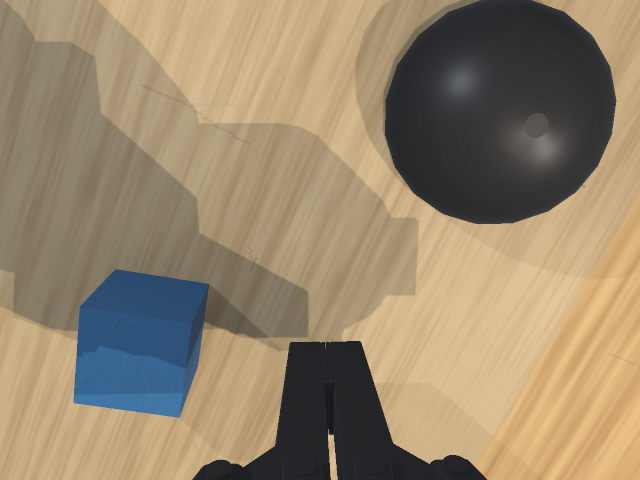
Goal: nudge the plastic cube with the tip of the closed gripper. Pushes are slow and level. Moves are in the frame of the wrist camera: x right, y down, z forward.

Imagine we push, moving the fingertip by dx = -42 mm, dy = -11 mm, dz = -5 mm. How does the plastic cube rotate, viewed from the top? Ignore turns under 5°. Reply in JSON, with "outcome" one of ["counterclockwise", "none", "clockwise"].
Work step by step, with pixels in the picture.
The push goes from (325, 365) to (169, 330).
In the picture, it goes mostly left.
The center of mass is at (145, 339). Projected to the push's height, it's at (142, 345).
The push's line passes above the center of mass.
Pushing left, above the center of mass, turns it counterclockwise.
Answer: {"outcome": "counterclockwise"}
